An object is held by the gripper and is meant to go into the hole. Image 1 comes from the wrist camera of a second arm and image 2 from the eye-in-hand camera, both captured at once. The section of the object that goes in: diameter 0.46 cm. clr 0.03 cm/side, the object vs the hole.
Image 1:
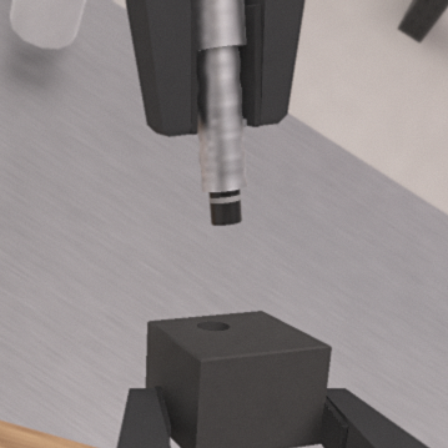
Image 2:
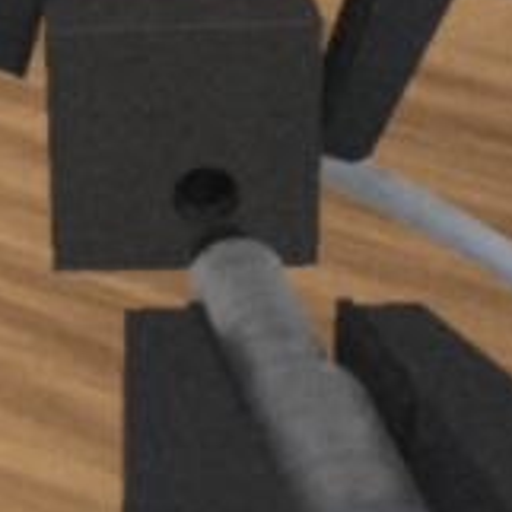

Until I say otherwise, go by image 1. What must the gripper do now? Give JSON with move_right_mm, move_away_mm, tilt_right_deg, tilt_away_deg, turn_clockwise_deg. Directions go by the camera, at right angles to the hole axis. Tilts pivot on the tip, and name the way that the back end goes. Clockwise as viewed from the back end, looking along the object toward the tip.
{"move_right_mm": -1.0, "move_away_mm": 2.0, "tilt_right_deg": 7, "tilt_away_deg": 1, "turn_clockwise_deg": 0}
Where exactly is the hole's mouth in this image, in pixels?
[213, 326]
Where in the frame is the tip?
[226, 223]
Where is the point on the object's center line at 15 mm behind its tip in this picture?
[219, 116]
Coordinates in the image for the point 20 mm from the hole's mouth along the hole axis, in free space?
[221, 197]
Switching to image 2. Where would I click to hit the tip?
[221, 252]
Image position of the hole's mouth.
[206, 198]
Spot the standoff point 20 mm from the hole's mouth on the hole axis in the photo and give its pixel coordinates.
[224, 301]
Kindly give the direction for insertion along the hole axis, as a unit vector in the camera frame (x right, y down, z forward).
[0.05, -0.38, 0.92]
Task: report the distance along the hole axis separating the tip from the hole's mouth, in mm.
16.6
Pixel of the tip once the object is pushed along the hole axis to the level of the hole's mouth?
[206, 171]
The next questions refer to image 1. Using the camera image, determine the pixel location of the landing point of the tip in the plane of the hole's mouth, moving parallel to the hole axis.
[219, 330]
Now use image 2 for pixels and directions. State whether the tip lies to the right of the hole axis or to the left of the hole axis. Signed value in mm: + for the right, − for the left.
0.4
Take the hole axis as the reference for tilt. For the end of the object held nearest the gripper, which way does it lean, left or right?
right
